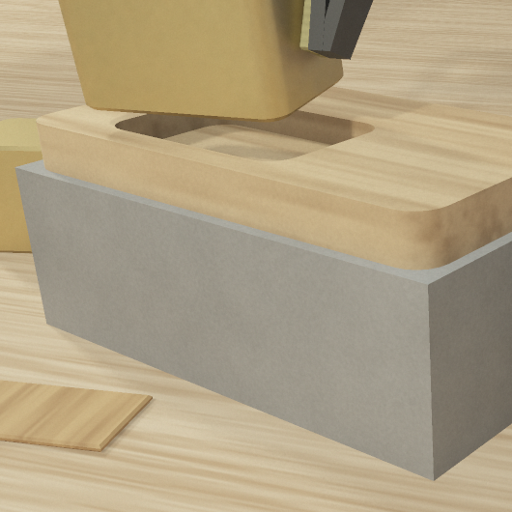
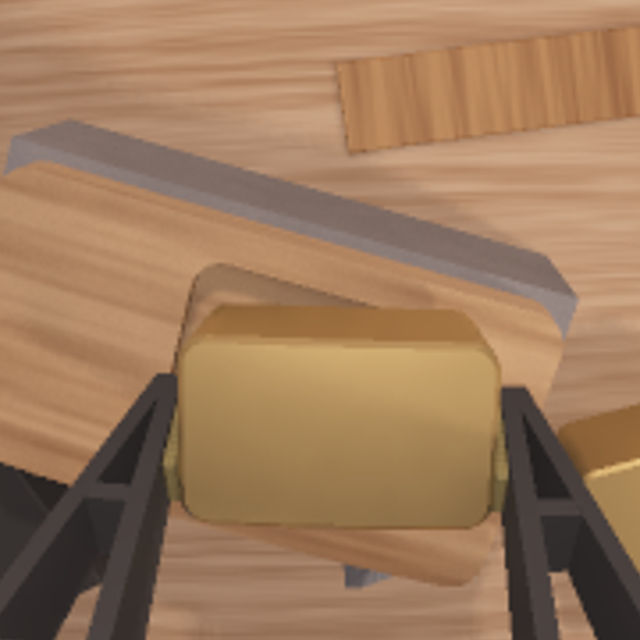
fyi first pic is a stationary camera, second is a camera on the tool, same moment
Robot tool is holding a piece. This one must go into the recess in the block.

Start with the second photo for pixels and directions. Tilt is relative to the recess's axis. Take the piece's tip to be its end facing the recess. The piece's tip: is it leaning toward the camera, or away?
away
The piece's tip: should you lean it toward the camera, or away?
toward
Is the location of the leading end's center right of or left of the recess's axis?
right
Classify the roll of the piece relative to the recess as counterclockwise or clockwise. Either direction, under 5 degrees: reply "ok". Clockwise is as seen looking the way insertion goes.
counterclockwise
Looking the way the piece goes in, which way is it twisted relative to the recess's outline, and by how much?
Counterclockwise, 14°
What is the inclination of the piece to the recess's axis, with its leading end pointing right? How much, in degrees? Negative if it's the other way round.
-1
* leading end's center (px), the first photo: [216, 92]
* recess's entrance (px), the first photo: [243, 126]
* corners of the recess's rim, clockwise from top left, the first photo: [103, 125], [219, 95], [386, 126], [273, 164]
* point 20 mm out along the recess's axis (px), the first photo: [233, 26]
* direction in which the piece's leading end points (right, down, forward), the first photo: [0.07, 0.85, 0.52]
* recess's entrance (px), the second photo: [309, 374]
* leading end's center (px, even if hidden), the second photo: [339, 388]
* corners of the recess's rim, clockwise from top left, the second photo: [198, 255], [466, 331], [415, 484], [160, 414]
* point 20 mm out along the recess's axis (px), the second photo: [301, 416]
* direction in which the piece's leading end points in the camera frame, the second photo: [-0.04, -0.08, 1.00]
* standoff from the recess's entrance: 6.5 mm
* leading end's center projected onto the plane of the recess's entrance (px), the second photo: [340, 375]
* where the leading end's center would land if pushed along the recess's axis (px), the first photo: [220, 123]
